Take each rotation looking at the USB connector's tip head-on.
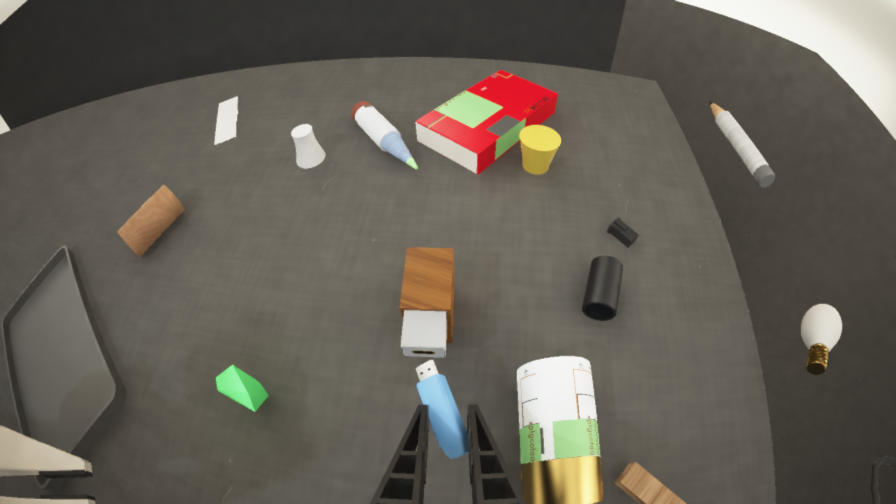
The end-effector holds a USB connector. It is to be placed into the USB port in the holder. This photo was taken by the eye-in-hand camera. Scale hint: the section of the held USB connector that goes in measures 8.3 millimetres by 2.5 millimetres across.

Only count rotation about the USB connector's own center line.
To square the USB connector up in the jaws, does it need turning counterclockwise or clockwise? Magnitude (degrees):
29° counterclockwise

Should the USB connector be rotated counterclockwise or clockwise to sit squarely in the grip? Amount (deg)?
29° counterclockwise
